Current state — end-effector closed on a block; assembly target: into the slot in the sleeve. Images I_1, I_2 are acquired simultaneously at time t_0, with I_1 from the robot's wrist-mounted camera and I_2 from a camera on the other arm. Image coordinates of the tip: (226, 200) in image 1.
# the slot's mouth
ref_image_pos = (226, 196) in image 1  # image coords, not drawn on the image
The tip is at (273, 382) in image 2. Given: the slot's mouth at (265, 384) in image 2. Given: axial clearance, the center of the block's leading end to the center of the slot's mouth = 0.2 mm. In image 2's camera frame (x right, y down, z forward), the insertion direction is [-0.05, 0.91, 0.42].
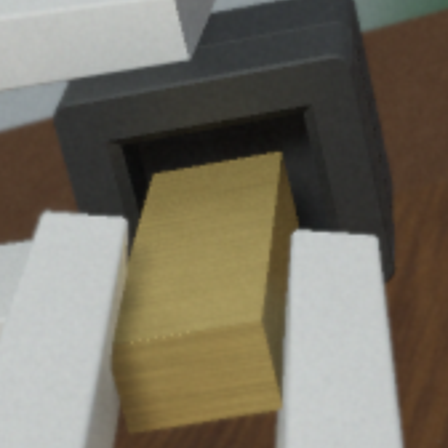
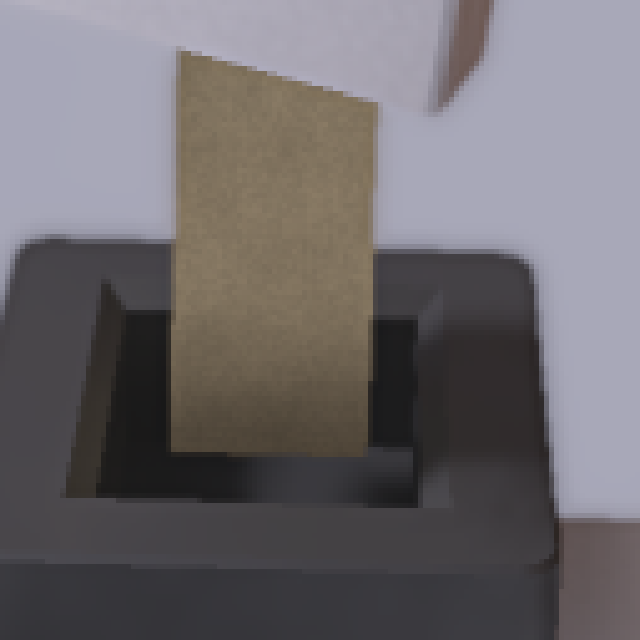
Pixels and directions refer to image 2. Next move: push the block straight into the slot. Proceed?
Yes. It's lined up and straight, so guide it straight in.

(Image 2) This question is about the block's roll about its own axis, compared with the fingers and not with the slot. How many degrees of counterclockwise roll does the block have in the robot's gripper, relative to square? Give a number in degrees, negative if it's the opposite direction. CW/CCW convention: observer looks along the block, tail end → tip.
16

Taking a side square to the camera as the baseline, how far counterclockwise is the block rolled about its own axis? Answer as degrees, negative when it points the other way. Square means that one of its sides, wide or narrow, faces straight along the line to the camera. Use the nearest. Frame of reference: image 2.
-1

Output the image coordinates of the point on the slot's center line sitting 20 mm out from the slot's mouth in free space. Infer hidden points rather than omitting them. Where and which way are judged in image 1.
(211, 274)

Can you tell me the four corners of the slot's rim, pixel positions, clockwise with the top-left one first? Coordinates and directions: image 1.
(119, 149), (303, 117), (331, 242), (152, 273)

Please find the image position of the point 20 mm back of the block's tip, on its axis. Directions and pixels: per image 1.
(212, 278)

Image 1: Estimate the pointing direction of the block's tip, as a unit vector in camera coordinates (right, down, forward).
[0.04, -0.36, 0.93]

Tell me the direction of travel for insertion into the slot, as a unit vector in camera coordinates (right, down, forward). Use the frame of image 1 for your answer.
[0.04, -0.36, 0.93]

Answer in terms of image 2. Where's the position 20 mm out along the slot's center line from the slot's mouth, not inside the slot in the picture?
(274, 41)

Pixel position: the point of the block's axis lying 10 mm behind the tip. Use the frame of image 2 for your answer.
(278, 215)

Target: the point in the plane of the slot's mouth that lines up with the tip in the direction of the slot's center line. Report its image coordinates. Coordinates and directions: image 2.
(273, 385)

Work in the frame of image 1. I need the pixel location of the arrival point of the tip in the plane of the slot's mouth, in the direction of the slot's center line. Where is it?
(226, 199)

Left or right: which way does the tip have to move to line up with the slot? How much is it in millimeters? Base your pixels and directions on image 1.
0.1 mm left
